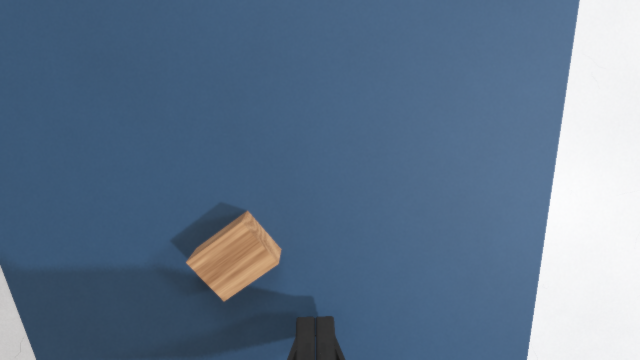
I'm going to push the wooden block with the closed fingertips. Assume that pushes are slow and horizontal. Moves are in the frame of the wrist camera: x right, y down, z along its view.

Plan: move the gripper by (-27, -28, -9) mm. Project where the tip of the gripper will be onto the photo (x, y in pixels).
(247, 269)

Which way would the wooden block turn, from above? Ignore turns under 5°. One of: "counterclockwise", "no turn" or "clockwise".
no turn
